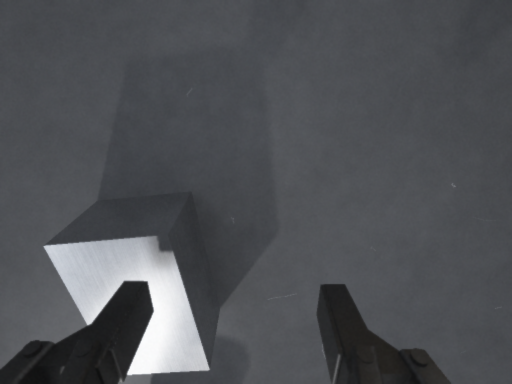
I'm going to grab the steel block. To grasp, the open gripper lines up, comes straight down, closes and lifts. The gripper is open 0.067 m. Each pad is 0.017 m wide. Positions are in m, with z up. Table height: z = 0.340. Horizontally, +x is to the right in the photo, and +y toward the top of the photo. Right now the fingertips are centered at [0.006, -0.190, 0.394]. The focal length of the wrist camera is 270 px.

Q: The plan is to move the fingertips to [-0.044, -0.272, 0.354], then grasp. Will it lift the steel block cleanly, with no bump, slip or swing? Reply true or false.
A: false
